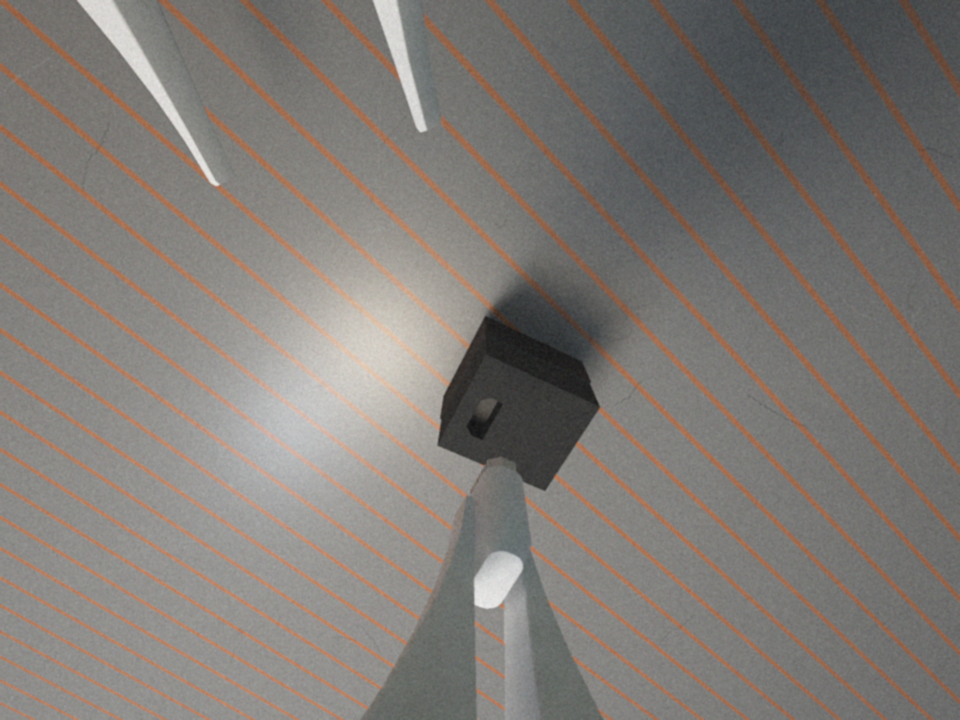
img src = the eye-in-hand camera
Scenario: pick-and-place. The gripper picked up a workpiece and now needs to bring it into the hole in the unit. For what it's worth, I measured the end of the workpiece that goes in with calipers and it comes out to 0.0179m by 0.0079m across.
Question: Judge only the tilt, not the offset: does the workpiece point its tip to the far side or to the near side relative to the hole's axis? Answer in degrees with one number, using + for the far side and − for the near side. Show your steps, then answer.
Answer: If it were straight, the workpiece would be seen about 36° from end-on
It's seen about 33° from end-on
Its rear end leans 36 - 33 = 3° to the near side, so its tip points to the far side
Answer: 3
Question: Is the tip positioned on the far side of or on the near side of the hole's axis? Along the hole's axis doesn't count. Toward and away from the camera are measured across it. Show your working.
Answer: Tip at (490, 480), hole at (483, 417)
Gap along the axis ≈ 47.4 mm
Pushed straight in, it lands at (488, 407)
Its miss has a component of 10.3 px to the near side
Scale that way ≈ 2.26 px/mm
Offset = 10.3 / 2.26 = 4.6 mm
Answer: Near side
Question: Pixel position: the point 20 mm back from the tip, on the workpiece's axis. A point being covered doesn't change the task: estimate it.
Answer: (491, 521)
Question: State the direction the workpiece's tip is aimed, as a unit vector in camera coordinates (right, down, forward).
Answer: [0.00, -0.34, 0.94]
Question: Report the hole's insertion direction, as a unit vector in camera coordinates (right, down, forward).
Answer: [0.01, -0.38, 0.92]
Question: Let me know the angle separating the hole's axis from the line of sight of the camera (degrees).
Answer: 29
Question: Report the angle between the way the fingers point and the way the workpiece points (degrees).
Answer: 4
